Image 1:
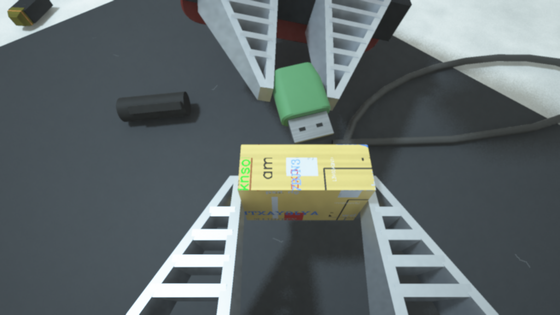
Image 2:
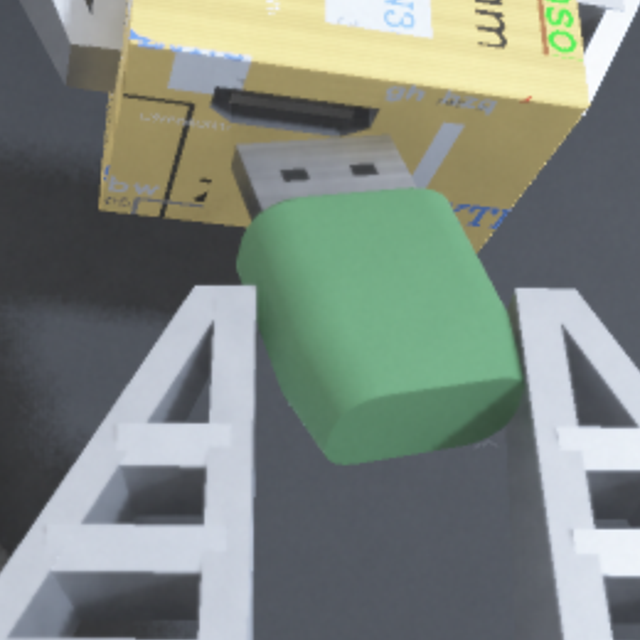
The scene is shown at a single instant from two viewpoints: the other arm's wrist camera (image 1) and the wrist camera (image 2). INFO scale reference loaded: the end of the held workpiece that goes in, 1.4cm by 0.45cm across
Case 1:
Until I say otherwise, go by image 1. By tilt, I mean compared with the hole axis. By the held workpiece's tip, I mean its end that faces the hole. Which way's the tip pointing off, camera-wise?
Away from the camera.
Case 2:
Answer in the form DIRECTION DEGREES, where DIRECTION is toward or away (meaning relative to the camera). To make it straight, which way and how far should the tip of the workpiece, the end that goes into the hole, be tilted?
toward 17
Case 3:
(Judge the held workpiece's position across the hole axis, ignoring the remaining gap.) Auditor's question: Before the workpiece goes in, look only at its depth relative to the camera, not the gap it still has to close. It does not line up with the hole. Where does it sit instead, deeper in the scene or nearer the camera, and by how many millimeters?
Nearer the camera, 1.6 mm
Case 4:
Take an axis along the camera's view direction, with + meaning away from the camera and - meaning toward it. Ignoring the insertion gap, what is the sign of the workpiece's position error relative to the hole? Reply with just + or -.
-
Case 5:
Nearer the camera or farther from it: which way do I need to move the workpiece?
Farther from it.
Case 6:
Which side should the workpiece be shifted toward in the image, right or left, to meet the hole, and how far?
Right, 0.9 mm
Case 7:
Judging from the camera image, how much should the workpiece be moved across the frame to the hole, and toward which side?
0.9 mm toward the right
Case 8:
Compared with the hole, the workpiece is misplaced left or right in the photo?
Left
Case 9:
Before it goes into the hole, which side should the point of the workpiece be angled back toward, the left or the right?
It should be angled back toward the left.
